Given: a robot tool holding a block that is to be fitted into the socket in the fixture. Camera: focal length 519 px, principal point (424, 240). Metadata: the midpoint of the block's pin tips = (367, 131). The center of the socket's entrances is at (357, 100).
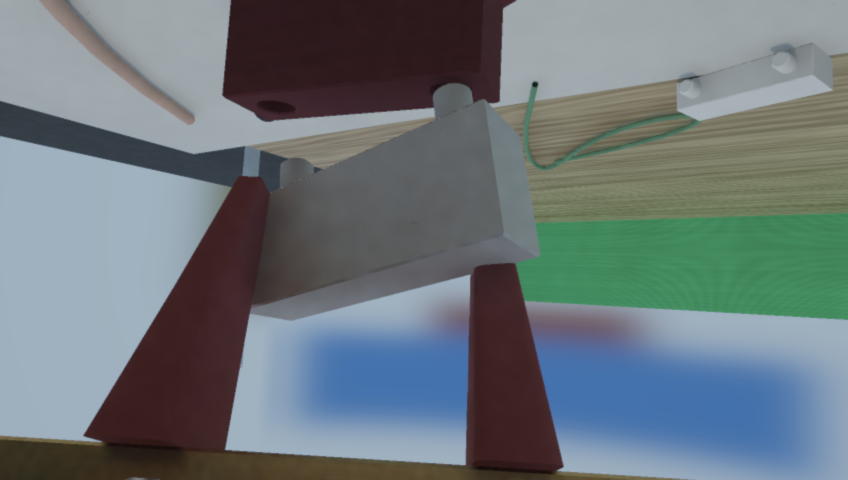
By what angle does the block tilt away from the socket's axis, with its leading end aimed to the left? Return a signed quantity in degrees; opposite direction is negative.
5

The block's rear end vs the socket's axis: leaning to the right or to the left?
right

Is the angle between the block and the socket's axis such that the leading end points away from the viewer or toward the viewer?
away

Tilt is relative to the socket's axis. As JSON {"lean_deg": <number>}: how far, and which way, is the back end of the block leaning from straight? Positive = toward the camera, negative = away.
{"lean_deg": 16}

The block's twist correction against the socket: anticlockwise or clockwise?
The twist correction is clockwise.

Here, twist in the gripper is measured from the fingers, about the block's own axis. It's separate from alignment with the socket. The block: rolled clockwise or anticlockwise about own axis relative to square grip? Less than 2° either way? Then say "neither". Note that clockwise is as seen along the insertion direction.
anticlockwise

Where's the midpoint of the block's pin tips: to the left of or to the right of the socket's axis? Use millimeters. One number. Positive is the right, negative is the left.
2.1

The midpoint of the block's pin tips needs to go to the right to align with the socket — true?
no

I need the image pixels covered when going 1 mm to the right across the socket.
5.5

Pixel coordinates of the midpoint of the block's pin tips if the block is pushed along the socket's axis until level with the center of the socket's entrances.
(369, 99)

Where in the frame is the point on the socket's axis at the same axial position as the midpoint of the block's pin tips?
(355, 132)
